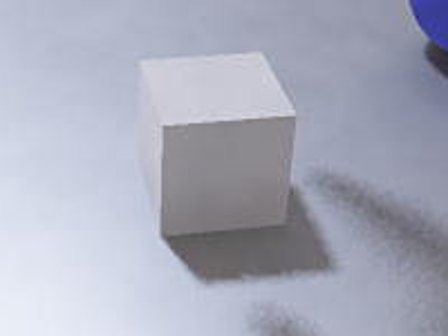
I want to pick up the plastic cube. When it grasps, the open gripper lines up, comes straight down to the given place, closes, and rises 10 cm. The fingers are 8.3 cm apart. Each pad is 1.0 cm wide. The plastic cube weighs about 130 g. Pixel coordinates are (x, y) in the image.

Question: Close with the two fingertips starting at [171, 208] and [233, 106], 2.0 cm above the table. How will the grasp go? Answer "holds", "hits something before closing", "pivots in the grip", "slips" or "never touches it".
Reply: holds
